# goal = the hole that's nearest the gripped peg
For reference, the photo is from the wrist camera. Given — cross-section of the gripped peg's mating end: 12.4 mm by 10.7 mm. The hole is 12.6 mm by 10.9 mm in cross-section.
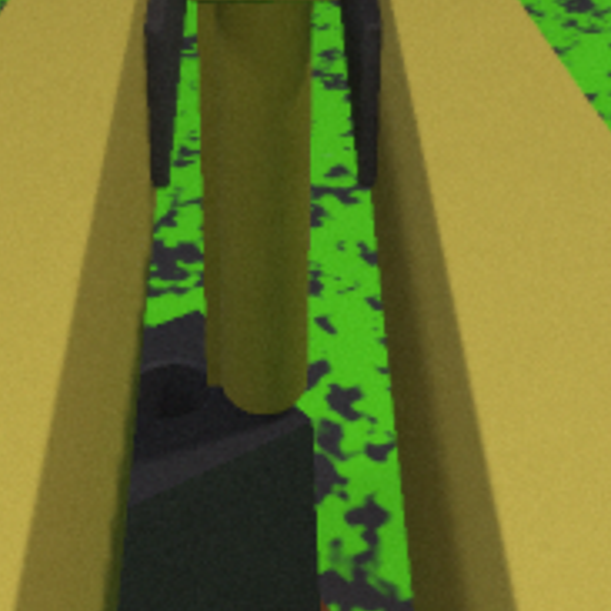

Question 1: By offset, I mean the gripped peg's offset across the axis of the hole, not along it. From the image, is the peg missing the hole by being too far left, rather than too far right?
No

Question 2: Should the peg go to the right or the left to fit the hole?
It should go to the left.

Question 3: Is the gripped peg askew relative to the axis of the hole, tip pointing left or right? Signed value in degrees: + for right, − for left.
-1

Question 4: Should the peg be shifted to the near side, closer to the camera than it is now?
No

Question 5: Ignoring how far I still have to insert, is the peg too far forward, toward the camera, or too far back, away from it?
It's too far forward.

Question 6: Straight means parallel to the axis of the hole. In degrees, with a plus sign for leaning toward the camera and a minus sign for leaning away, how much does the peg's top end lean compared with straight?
+16°

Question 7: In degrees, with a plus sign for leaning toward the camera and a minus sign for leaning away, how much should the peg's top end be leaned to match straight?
-16°

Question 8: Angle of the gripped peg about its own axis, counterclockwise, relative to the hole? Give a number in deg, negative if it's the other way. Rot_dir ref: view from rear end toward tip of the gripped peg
-32

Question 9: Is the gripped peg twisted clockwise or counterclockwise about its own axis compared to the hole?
Clockwise

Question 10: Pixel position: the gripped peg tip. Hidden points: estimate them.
[264, 375]

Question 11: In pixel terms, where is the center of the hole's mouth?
[168, 387]

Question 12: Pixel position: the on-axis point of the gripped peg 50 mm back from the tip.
[263, 35]

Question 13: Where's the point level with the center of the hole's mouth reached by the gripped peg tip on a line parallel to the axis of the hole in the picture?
[265, 397]

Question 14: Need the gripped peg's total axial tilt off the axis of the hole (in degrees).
16°
